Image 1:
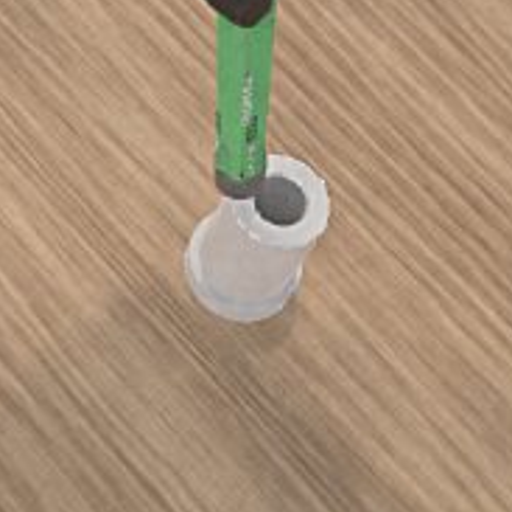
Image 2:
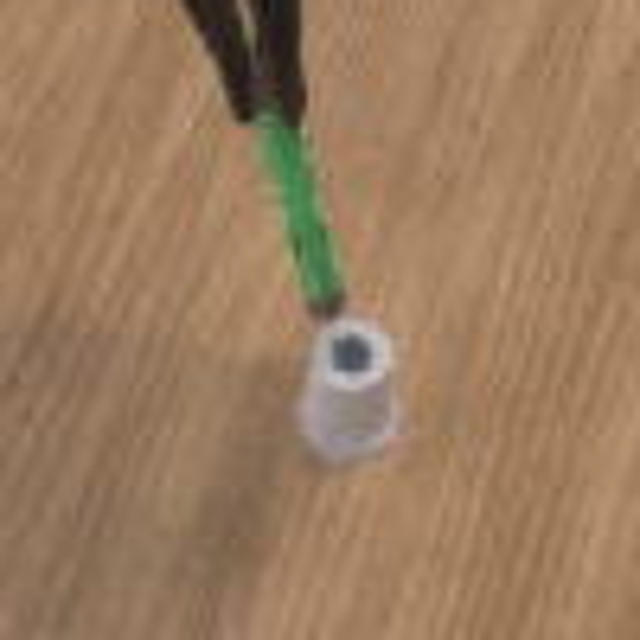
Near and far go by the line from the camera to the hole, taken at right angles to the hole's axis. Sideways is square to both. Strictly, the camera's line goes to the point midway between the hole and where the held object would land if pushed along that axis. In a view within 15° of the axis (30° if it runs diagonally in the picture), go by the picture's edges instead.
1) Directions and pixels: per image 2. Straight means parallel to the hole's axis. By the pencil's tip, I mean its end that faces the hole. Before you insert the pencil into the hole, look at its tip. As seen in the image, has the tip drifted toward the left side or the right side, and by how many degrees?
The right side, 10 degrees

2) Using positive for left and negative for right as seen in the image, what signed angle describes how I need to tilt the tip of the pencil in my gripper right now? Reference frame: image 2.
10°

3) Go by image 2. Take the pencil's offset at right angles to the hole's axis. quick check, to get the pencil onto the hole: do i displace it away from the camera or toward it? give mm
toward the camera, 8.1 mm

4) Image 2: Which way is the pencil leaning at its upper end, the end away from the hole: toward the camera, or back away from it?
Back away from it

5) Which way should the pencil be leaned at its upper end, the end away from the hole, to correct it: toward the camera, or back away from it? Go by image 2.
Toward the camera

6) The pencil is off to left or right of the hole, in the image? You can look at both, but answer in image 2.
Left

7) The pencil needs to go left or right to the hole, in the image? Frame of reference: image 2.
Right

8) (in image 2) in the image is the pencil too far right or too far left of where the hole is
too far left
